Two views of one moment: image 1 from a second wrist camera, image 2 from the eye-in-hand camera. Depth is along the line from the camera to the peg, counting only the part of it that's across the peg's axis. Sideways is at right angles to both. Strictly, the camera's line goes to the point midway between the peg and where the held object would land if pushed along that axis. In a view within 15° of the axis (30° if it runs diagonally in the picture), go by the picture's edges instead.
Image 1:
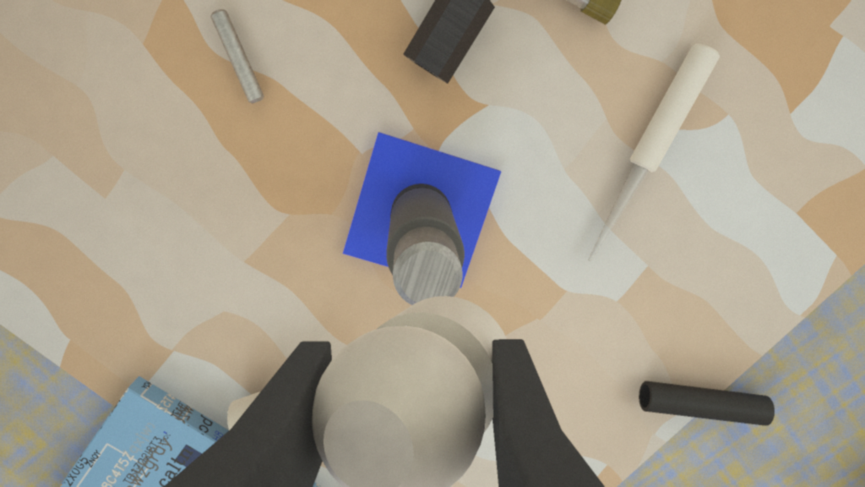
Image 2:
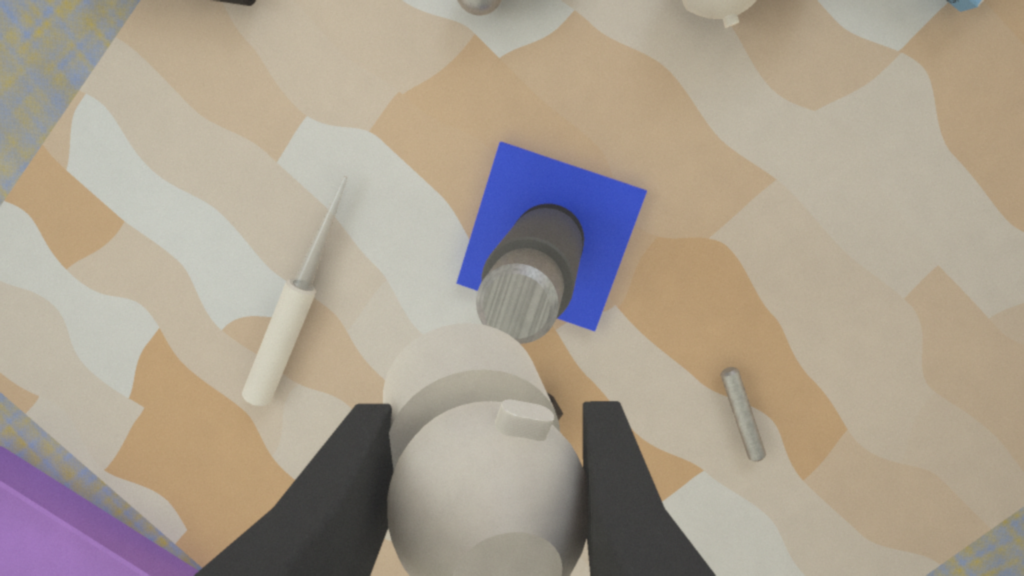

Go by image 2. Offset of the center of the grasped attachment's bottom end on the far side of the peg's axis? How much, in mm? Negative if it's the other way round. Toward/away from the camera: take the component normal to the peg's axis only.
1.0

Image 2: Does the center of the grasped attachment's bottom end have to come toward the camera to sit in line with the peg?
yes

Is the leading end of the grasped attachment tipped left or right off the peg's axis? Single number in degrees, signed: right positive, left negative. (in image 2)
-20
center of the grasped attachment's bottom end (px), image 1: (447, 360)
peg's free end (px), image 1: (427, 277)
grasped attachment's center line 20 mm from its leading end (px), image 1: (416, 394)
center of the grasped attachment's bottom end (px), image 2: (461, 392)
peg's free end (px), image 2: (515, 306)
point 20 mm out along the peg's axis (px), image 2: (503, 332)
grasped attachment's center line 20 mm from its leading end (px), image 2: (479, 465)
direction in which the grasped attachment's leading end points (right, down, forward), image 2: [-0.19, -0.38, 0.91]
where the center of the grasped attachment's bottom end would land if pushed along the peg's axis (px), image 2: (506, 306)
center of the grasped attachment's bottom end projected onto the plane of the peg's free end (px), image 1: (435, 277)
